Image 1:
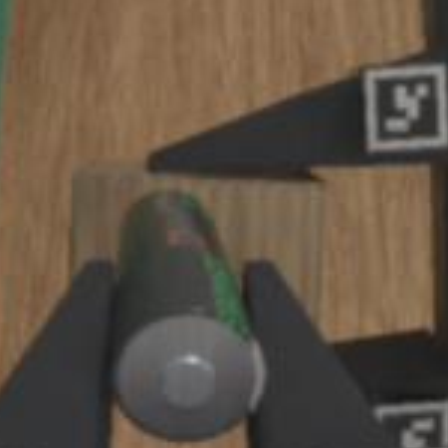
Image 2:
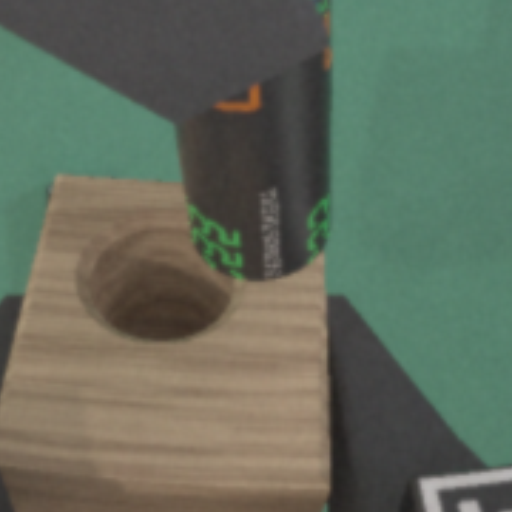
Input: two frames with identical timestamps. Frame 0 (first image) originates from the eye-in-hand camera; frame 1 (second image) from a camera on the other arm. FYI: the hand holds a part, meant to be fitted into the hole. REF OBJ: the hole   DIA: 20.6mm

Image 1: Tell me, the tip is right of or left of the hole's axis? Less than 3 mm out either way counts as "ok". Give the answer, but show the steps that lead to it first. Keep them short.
Tip at (167, 236), hole at (164, 291)
Gap along the axis ≈ 11.2 mm
Pushed straight in, it lands at (167, 226)
Its miss has a component of 3.3 px right
Scale that way ≈ 5.08 px/mm
Offset = 3.3 / 5.08 = 0.6 mm
So: ok
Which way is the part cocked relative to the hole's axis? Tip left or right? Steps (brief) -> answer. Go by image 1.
Tip at (167, 236)
50 mm back along its center line: (181, 334)
If it were straight, that would be at (167, 299)
The difference has a component of 13.7 px right
At about 7.55 px/mm, that's 13.7 / 7.55 = 1.8 mm
Its tail end leans asin(1.8 / 50) = 2° that way, so its tip points left
So: left
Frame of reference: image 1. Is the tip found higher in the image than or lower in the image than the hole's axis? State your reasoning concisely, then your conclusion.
Tip at (167, 236), hole at (164, 291)
Gap along the axis ≈ 11.2 mm
Pushed straight in, it lands at (167, 226)
Its miss has a component of 64.4 px up in the image
Scale that way ≈ 4.88 px/mm
Offset = 64.4 / 4.88 = 13.2 mm
So: higher
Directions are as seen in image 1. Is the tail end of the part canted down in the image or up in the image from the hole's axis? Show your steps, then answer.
Tip at (167, 236)
50 mm back along its center line: (181, 334)
If it were straight, that would be at (167, 299)
The difference has a component of 34.8 px down in the image
At about 7.1 px/mm, that's 34.8 / 7.1 = 4.9 mm
Its tail end leans asin(4.9 / 50) = 6° that way, so its tip points up in the image
So: down
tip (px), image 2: (260, 226)
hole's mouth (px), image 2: (161, 273)
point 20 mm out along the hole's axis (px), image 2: (158, 175)
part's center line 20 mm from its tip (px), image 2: (252, 117)
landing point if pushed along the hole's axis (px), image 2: (256, 278)
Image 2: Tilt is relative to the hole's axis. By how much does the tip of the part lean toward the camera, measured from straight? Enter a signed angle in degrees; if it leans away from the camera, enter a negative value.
-2°
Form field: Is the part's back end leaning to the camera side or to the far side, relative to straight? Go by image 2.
The back end leans 2° to the camera side.
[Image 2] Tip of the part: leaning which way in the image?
Right
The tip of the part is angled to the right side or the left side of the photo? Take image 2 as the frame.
It is angled to the right side.
